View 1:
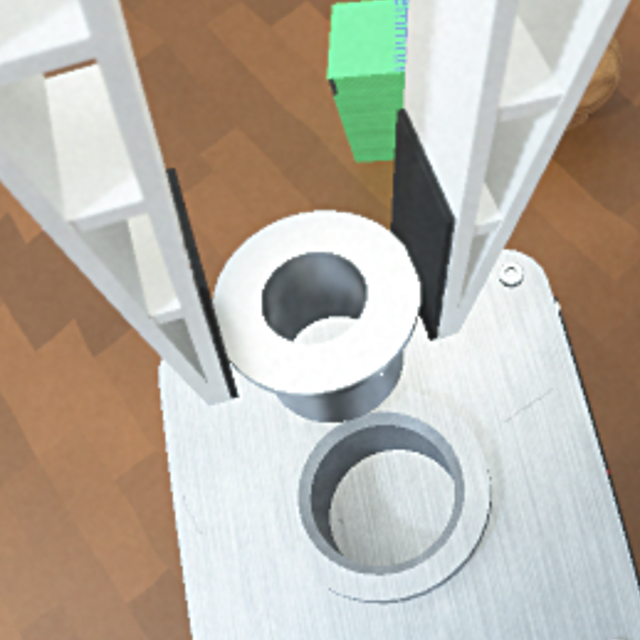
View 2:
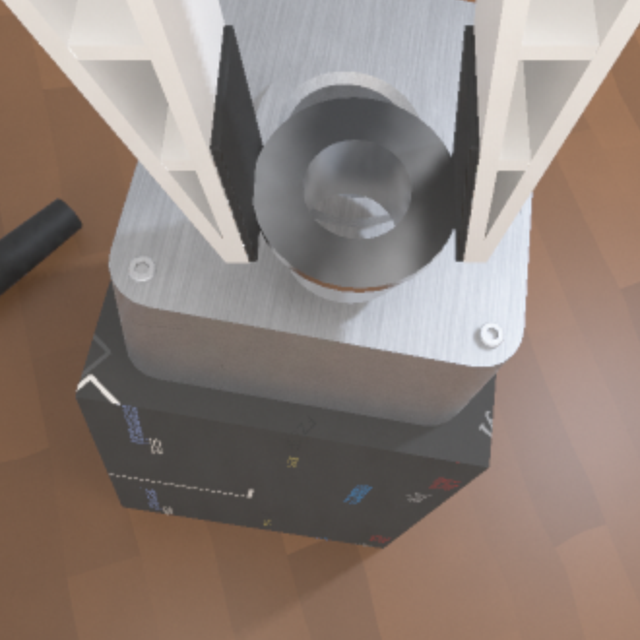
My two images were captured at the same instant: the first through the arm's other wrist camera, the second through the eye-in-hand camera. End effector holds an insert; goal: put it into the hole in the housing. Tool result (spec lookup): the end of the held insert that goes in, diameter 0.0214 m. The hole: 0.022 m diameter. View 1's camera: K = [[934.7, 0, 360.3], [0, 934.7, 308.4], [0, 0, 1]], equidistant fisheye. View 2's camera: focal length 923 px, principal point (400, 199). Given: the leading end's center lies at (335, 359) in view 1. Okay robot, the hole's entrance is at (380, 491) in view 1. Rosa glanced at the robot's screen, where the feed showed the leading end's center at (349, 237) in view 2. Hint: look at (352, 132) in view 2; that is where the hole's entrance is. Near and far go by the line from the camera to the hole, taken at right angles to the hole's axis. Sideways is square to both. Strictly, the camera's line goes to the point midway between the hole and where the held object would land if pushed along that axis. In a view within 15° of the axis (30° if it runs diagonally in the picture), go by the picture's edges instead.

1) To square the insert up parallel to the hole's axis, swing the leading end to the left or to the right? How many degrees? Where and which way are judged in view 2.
Left, 3.3 deg
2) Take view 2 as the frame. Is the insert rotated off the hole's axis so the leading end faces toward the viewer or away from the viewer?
Away
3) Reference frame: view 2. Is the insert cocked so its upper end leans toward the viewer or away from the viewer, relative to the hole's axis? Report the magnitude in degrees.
Toward, 5.1 deg
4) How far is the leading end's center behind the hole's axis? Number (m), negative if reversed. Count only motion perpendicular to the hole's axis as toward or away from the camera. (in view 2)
-0.021
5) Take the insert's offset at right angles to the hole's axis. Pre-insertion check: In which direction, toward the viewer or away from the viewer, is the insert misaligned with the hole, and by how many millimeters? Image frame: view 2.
Toward the viewer, 21 mm
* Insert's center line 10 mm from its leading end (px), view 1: (324, 327)
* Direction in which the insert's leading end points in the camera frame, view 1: [0.13, 0.50, 0.85]
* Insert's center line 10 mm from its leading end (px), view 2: (353, 212)
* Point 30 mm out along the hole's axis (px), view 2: (382, 21)
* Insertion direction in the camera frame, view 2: [-0.19, 0.46, 0.87]
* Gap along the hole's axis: 0.003 m
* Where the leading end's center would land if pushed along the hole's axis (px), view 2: (346, 245)
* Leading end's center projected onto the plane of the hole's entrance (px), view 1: (339, 366)
